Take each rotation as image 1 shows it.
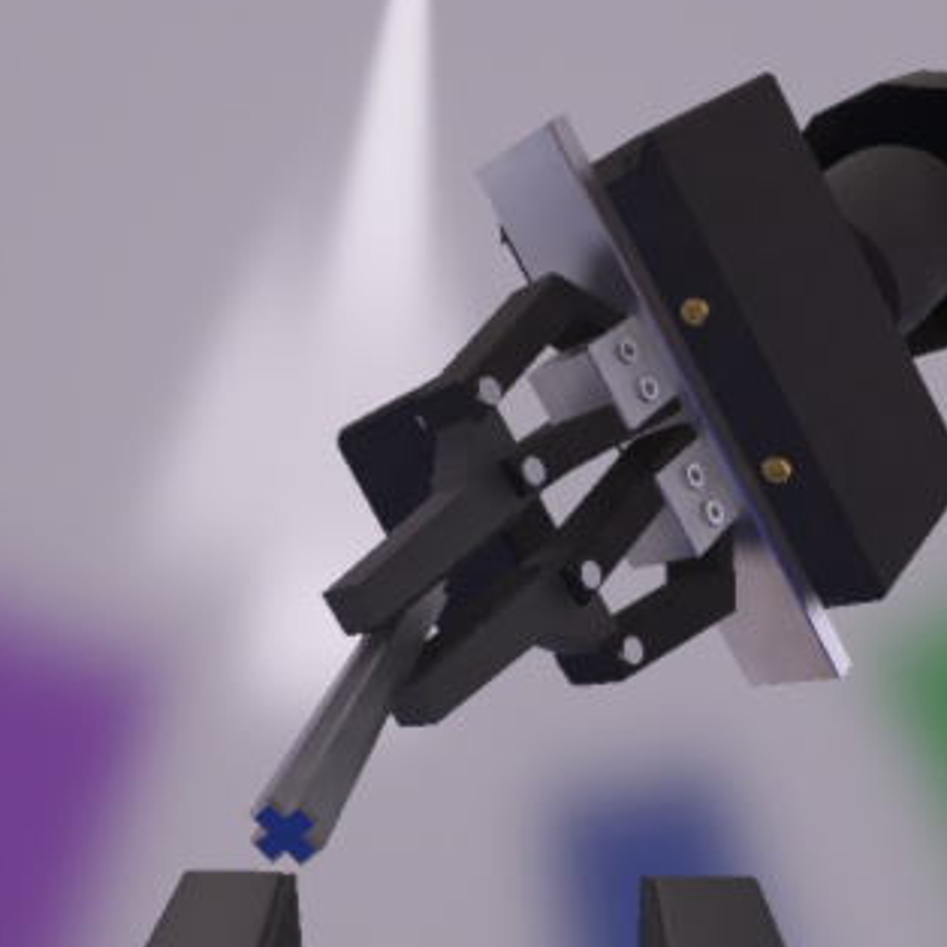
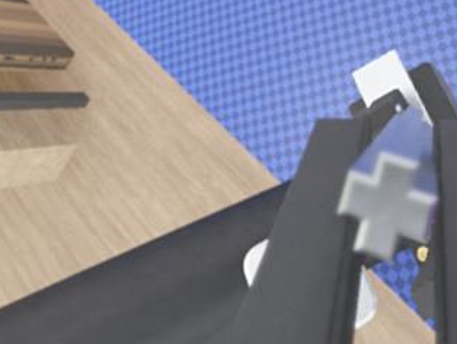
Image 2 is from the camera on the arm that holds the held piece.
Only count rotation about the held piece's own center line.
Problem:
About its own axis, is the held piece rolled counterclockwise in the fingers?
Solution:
Yes

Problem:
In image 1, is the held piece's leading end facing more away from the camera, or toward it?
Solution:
Toward
